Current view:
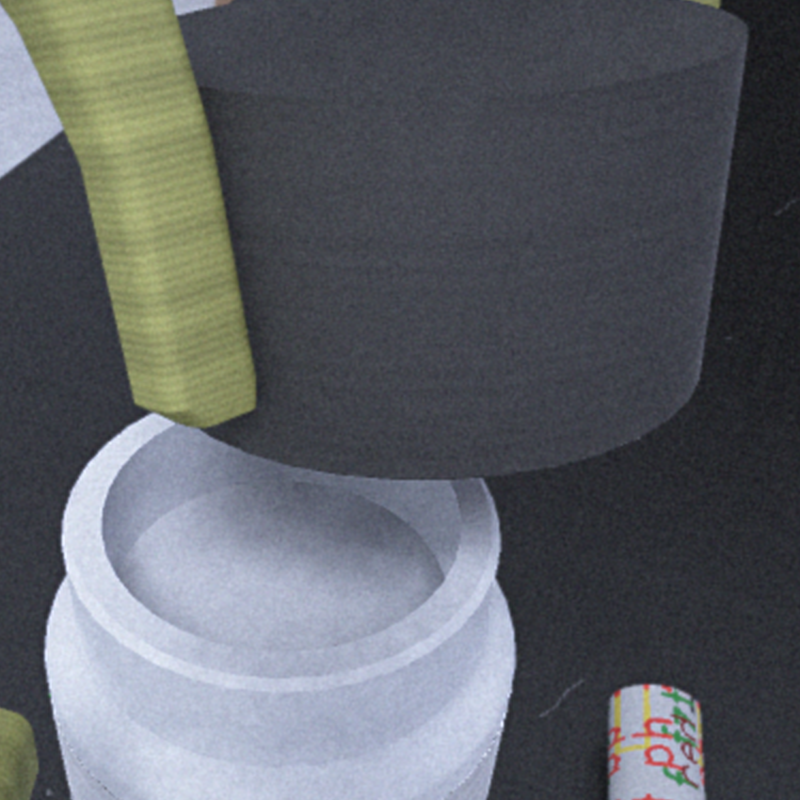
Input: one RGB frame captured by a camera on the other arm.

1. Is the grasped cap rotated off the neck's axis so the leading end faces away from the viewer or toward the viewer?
Toward
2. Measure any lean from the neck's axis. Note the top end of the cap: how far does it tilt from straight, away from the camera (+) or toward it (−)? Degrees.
14°
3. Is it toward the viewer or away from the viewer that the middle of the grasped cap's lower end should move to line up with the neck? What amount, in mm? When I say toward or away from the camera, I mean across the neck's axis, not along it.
6 mm toward
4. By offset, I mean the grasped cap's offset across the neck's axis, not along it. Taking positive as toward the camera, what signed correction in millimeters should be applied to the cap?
+6 mm
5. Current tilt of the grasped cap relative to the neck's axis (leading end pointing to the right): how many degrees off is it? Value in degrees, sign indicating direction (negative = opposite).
4
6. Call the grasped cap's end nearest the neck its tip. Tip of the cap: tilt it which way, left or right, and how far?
4° to the left
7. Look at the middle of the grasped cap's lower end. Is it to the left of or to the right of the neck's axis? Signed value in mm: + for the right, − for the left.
12
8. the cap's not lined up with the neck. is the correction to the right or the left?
to the left
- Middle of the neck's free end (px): (281, 514)
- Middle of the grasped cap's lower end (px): (423, 355)
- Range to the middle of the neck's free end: 11.5 cm
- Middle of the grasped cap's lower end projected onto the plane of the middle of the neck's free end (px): (409, 480)
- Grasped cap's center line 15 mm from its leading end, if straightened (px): (440, 195)
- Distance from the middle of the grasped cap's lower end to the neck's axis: 13 mm
